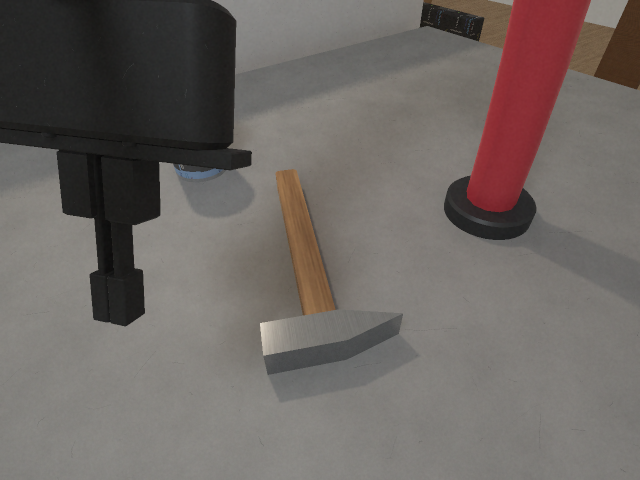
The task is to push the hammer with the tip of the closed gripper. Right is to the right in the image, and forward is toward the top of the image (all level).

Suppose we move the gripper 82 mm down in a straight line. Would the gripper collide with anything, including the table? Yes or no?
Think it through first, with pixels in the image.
Path of the gripper's tip: (119, 316) to (171, 398)
Height above the table: 129 mm to 46 mm
Nothing is in the way.
Answer: No
